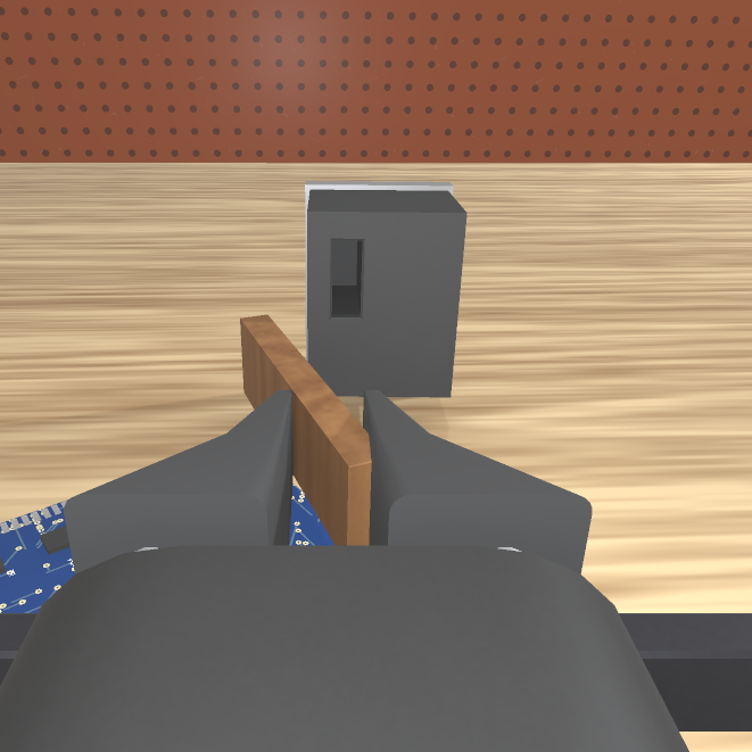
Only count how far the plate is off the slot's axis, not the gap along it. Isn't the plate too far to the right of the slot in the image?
No
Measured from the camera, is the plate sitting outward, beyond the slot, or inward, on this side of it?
Outward
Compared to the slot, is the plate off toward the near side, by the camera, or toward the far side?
Toward the far side, 16.0 mm.
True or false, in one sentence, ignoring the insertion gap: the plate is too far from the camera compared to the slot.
True, it is too far from the camera.
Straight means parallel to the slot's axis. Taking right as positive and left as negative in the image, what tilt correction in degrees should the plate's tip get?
22°
